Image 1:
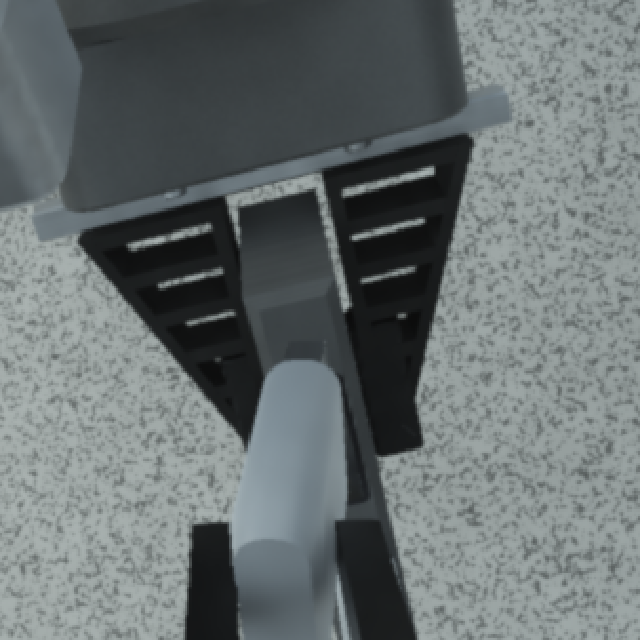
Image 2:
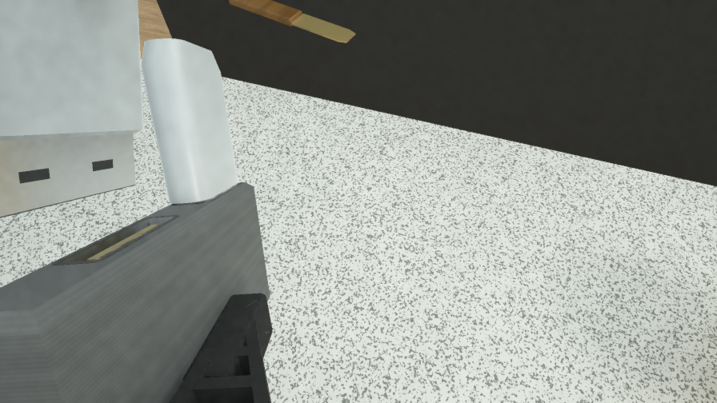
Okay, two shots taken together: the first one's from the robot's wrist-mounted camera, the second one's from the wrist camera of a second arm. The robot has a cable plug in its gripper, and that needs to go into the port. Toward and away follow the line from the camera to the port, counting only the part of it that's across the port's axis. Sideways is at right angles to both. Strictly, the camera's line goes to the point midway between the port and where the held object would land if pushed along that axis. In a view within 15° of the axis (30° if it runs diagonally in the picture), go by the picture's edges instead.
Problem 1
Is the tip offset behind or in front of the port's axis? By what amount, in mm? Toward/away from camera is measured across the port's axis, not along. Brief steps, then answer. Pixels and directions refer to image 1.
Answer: Image 1: tip at (313, 407), port at (333, 443)
Image 2: tip at (58, 197), port at (126, 235)
Let g be the gap along the axis, d the offset away from image 1's camera, and s the offset to the right in image 1
s ≈ -2.4 mm
In image 1 it looks -6.5 mm out along the axis: 0.52 g + 0.85 d + 0.01 s = -6.5
In image 2 it looks 8.0 mm out along the axis: 0.97 g + 0.18 d + 0.16 s = 8.0
Solving: g = 11.3 mm, d = -14.6 mm
Answer: in front, 14.6 mm
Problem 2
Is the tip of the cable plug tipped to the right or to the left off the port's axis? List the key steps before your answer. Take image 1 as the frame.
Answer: Tip at (313, 407)
50 mm back along its center line: (278, 604)
If it were straight, that would be at (341, 593)
The difference has a component of 63.9 px to the left
At about 7.56 px/mm, that's 63.9 / 7.56 = 8.5 mm
Its back end leans asin(8.5 / 50) = 10° that way, so its tip points to the right
Answer: right
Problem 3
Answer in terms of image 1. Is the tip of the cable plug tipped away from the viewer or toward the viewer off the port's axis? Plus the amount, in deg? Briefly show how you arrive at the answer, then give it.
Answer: If it were straight, the cable plug would be seen about 30° from end-on
It's seen about 32° from end-on
Its back end leans 32 - 30 = 2° away from the viewer, so its tip points toward the viewer
Answer: toward, 2°
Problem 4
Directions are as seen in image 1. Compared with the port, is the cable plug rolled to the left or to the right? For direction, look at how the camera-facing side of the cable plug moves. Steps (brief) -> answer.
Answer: Across its tip, its midline runs from (294, 407) to (331, 407)
Matched to the port, that would run from (295, 409) to (330, 404)
So it's rolled about 8° to the right
Answer: right
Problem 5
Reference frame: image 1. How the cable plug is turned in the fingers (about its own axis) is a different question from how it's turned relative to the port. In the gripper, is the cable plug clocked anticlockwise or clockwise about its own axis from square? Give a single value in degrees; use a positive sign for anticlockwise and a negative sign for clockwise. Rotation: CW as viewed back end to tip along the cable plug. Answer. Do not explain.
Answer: 5
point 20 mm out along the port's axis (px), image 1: (343, 505)
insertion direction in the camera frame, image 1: [-0.02, -0.55, 0.84]
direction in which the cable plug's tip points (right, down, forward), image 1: [0.14, -0.58, 0.80]
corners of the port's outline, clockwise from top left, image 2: (58, 262), (147, 218), (175, 216), (97, 260)
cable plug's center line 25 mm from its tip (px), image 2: (39, 24)
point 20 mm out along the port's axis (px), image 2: (102, 136)
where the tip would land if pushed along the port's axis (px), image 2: (77, 265)
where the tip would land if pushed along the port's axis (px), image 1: (308, 375)
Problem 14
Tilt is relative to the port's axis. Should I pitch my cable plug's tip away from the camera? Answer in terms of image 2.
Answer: No.
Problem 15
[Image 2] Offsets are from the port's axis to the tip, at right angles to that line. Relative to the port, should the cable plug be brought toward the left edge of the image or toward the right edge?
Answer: It should be brought toward the right edge.
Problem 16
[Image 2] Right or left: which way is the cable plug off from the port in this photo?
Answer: It's off to the left.
